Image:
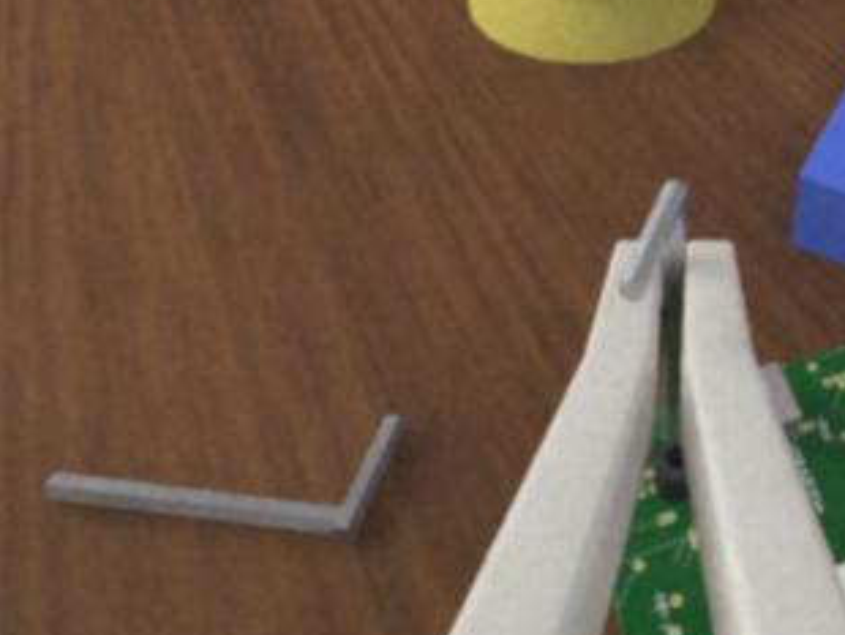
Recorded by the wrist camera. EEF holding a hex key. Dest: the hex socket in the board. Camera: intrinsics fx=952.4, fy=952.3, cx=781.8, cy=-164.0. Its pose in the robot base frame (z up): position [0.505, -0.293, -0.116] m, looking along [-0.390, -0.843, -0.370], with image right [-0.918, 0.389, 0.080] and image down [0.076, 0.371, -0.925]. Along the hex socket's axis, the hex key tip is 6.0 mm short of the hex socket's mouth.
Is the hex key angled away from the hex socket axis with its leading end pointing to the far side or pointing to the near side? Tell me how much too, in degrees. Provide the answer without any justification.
near side, 0.3°
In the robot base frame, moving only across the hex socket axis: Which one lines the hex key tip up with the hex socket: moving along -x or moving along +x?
-x
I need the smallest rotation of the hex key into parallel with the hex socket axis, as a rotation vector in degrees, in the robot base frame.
[-1, -2, 0]
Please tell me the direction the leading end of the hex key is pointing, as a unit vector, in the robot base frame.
[-0.03, 0.02, -1.00]
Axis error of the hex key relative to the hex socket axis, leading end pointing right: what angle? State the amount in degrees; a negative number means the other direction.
2.0
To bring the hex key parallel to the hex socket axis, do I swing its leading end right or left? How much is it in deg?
left, 2.0°
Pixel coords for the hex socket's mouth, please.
(677, 456)
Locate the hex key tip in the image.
(671, 432)
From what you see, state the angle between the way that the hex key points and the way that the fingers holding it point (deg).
80.7°
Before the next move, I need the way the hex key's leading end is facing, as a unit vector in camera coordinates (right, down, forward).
[-0.05, 0.93, 0.37]
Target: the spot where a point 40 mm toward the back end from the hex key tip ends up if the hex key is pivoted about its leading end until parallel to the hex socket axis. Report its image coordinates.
(682, 235)
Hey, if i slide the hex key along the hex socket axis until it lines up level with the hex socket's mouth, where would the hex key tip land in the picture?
(670, 458)
